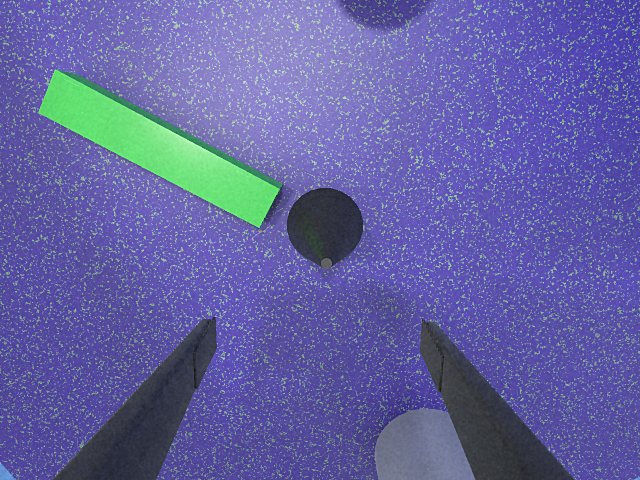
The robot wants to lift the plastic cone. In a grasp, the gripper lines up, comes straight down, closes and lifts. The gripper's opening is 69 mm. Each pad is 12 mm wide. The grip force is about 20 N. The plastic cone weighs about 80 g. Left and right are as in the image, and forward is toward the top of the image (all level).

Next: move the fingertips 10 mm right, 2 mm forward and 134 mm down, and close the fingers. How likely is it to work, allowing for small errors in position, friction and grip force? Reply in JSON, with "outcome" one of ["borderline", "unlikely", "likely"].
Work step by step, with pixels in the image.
Open fingertips: (279, 238) and (391, 239)
Their height above the table: 54 mm
Way in: clear.
The fingers overlap it by 44 mm from their tips.
Width at the pads: 27 mm
Once gripped, the pads press on it about 15° from head-on.
Weight: about 80 g
Center of mass: (325, 234), 3 mm horizontally from the middle of where it's gripped
The pads can hold that.
Answer: {"outcome": "likely"}
